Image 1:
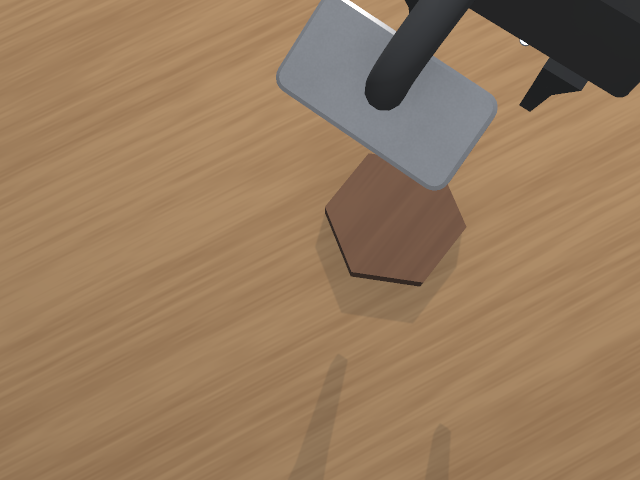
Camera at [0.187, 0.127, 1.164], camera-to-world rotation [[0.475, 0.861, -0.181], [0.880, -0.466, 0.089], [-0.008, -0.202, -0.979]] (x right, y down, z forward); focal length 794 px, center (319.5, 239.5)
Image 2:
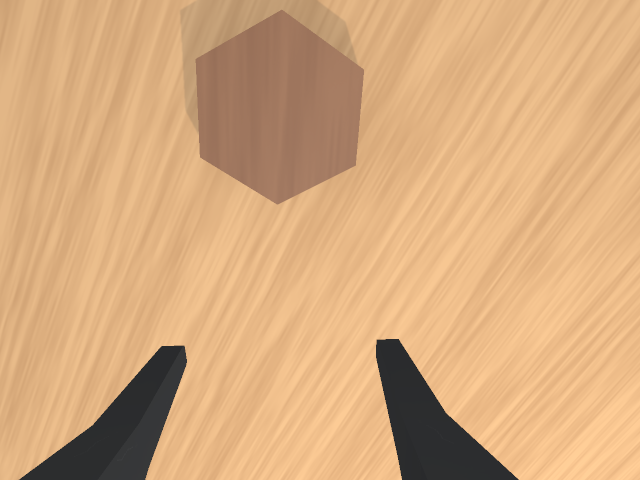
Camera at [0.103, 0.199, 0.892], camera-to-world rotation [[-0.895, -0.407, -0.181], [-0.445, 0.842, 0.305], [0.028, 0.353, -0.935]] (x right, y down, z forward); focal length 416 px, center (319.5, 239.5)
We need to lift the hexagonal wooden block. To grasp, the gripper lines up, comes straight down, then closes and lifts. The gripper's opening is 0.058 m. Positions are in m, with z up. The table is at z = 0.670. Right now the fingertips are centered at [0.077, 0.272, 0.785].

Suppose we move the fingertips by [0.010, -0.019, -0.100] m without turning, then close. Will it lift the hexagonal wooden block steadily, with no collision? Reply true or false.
false

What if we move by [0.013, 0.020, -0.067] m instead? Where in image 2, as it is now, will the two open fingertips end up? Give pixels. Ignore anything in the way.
[183, 288] and [308, 284]

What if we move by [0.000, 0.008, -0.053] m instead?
[213, 291] and [348, 287]

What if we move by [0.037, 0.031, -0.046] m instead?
[105, 309] and [245, 305]

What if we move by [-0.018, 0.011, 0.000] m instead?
[226, 400] and [407, 394]
